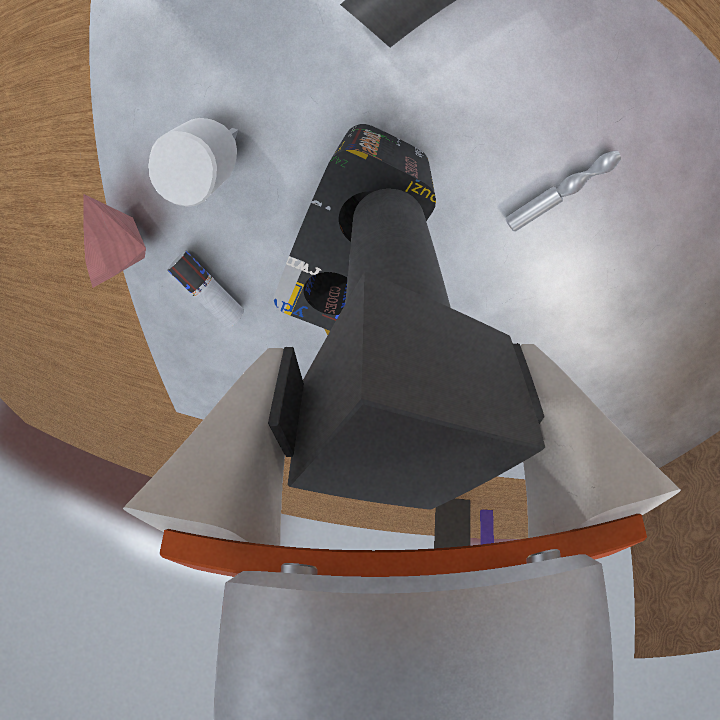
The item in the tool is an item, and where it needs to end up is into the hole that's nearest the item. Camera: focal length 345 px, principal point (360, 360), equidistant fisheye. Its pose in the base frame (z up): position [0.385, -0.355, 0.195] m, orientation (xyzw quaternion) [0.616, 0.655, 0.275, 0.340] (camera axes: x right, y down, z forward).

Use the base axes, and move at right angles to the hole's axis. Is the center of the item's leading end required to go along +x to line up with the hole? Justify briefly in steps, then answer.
Move right ≈ -7.2 mm, along [0.06, 1.00, 0.00]
Move farther from the camera ≈ 5.6 mm, along [1.00, -0.06, 0.00]
x: -7.2 × 0.06 + 5.6 × 1.0 = 5.2 mm
Answer: Yes
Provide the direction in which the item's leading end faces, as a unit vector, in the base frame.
[0.05, -0.08, -1.00]
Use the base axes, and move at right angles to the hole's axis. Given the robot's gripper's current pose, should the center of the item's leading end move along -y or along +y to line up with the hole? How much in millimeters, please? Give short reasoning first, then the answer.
Move right ≈ -7.2 mm, along [0.06, 1.00, 0.00]
Move farther from the camera ≈ 5.6 mm, along [1.00, -0.06, 0.00]
y: -7.2 × 1.0 + 5.6 × -0.06 = -7.5 mm
Answer: -y, 7.5 mm
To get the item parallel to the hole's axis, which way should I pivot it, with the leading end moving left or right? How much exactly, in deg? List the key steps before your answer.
Leading end at (388, 221)
50 mm back along its center line: (395, 289)
If it were straight, that would be at (382, 295)
The difference has a component of 12.4 px right
At about 3.12 px/mm, that's 12.4 / 3.12 = 4.0 mm
Its back end leans asin(4.0 / 50) = 5° that way, so its leading end points left
Answer: Right, 5°
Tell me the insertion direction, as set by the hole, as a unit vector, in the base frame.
[0.00, 0.00, -1.00]
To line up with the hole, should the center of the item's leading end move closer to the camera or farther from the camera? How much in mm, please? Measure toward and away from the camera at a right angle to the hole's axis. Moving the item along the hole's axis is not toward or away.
Farther, 5.6 mm
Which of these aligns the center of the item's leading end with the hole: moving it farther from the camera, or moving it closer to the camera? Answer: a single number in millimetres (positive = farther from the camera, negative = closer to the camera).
5.6
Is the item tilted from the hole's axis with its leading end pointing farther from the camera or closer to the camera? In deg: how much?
Farther, 3°
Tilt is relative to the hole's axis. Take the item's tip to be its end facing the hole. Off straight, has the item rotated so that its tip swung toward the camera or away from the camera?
Away from the camera
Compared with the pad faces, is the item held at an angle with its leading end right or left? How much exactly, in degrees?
0°
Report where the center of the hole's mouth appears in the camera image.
(372, 221)
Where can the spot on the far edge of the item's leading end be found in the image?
(384, 251)
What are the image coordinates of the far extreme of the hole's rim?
(369, 249)
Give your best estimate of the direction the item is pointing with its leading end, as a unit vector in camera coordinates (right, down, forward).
[0.02, -0.75, 0.66]
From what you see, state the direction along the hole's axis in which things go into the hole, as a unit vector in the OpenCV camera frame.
[0.11, -0.78, 0.62]
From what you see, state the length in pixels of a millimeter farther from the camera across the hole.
1.9
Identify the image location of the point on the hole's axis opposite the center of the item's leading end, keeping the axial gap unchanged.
(371, 230)
